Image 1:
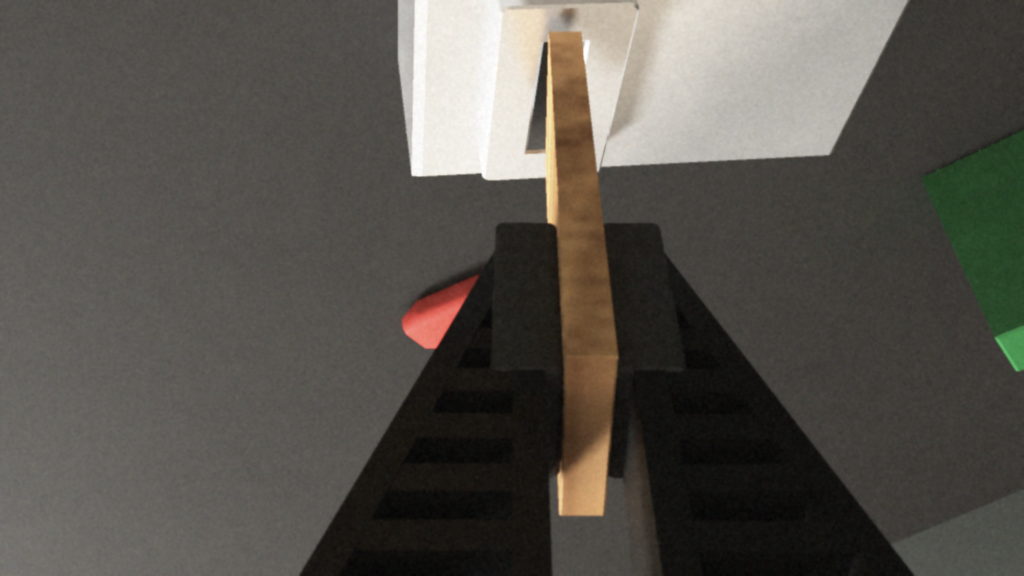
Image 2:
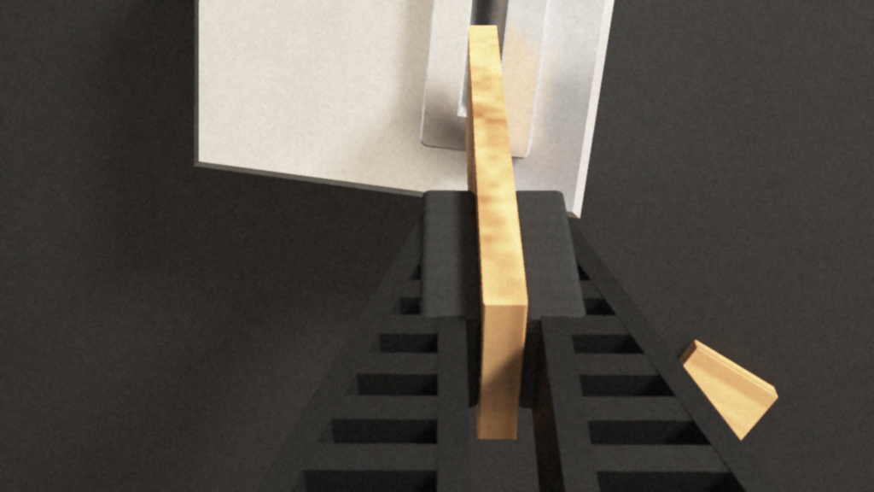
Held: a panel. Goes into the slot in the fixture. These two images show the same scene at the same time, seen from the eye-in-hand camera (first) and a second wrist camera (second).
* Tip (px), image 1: (562, 99)
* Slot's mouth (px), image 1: (555, 100)
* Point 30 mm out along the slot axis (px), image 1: (590, 254)
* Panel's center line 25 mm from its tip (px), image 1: (569, 189)
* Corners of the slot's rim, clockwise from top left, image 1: (544, 44), (586, 42), (565, 150), (527, 152)
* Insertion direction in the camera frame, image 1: [-0.14, -0.82, 0.55]
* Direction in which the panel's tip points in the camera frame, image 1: [0.00, -0.61, 0.79]
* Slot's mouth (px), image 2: (484, 50)
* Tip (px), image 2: (480, 84)
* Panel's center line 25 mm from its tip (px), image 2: (485, 160)
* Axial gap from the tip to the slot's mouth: 0.005 m
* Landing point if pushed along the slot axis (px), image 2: (483, 79)
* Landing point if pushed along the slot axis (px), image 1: (557, 76)

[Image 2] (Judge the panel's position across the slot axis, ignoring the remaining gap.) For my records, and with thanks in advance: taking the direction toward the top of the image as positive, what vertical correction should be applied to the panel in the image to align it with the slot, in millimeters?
+5 mm

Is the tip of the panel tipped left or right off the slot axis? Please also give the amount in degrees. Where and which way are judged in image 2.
8° left

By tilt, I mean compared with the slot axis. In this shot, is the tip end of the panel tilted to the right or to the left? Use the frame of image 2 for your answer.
It's tilted to the left.

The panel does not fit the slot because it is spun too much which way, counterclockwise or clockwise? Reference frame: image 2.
counterclockwise

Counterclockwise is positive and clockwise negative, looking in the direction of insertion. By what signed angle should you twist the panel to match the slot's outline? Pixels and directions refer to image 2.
-4°

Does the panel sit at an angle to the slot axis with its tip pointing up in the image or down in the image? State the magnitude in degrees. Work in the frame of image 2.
19° up

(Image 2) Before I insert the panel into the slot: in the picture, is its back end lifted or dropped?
Dropped
